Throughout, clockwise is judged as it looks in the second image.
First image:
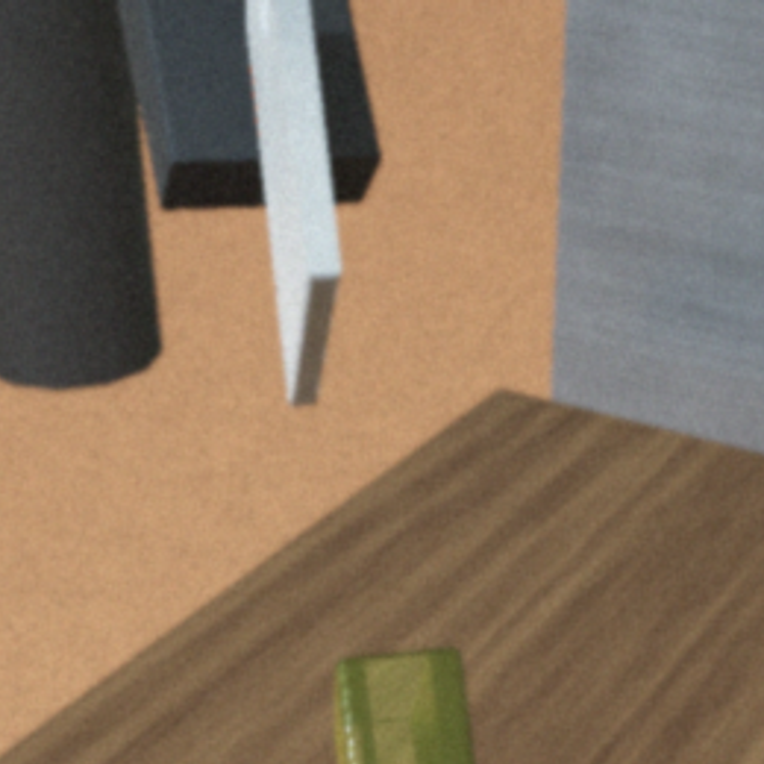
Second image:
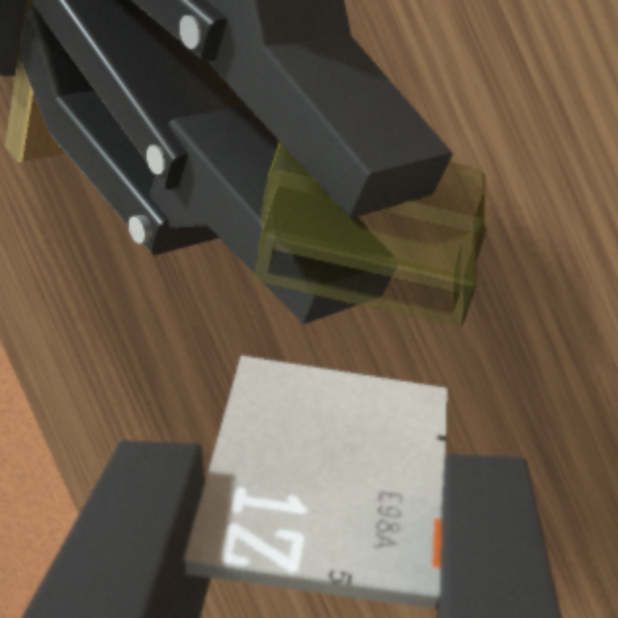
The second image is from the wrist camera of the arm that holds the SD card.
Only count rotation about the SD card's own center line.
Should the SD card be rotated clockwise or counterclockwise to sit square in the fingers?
Counterclockwise
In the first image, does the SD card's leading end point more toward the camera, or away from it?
Toward
